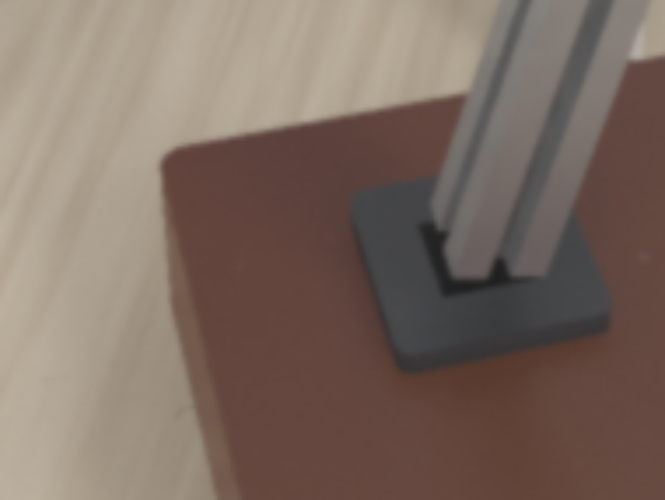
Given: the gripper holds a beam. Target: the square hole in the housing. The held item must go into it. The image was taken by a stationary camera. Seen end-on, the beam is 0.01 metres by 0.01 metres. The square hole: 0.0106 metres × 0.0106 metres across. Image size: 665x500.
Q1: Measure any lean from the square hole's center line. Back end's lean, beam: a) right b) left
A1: a
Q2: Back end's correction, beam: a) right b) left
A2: b
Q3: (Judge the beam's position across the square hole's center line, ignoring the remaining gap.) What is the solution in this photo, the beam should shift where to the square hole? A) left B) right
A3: A
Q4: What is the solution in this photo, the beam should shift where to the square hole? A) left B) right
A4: A
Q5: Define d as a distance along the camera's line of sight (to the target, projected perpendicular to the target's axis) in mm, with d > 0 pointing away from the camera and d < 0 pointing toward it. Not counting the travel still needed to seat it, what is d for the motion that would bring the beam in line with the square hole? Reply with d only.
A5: 4.2
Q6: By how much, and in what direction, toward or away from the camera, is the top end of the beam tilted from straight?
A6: 3° away from the camera
